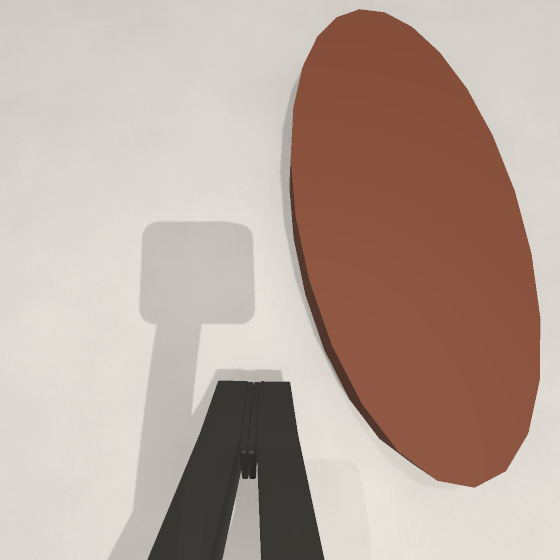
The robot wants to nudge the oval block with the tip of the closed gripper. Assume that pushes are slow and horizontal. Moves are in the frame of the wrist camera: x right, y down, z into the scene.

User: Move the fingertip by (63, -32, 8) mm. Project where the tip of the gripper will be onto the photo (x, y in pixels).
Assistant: (430, 297)

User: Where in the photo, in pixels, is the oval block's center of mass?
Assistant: (397, 216)

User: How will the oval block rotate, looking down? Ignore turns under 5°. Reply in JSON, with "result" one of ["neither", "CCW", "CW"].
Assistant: {"result": "CCW"}
